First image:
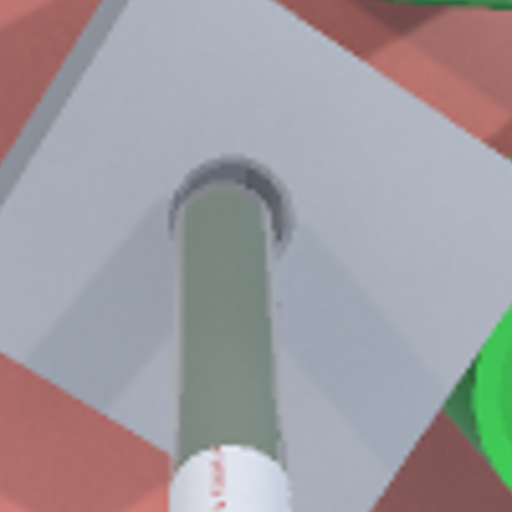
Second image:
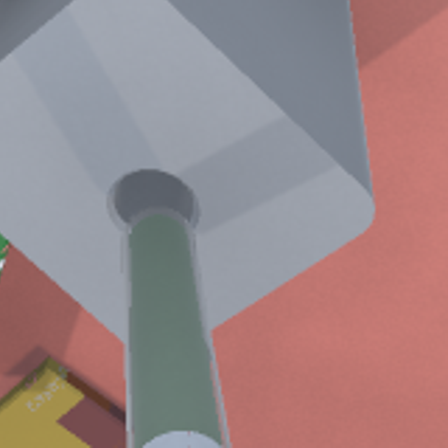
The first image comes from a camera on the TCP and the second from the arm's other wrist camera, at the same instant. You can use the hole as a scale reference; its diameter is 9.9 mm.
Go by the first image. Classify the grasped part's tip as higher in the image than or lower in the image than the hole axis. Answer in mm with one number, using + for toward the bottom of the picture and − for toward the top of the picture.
-0.5

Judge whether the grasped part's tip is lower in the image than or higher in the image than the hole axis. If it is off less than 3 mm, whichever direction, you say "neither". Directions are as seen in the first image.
neither

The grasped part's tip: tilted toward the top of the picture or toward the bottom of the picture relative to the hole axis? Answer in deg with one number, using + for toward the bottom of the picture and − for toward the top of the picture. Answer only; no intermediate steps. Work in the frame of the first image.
-20

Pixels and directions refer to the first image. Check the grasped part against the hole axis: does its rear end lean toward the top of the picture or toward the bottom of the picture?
down

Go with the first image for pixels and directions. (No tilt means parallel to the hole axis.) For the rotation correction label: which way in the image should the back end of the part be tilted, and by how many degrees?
Right, 4°

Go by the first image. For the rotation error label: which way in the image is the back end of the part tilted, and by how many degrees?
Left, 4°
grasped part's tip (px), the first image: [223, 221]
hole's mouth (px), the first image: [232, 219]
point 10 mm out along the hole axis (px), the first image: [242, 235]
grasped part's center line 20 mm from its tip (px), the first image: [226, 336]
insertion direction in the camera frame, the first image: [-0.10, -0.27, 0.96]
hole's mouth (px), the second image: [152, 207]
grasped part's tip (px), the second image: [158, 239]
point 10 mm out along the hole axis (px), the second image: [143, 271]
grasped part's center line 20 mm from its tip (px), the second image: [167, 331]
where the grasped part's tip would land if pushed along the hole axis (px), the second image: [161, 213]
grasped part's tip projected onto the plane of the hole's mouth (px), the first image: [219, 214]

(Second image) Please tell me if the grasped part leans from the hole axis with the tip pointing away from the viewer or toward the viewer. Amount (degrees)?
away, 19°

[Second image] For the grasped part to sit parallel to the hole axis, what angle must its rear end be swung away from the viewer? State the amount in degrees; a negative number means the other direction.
19
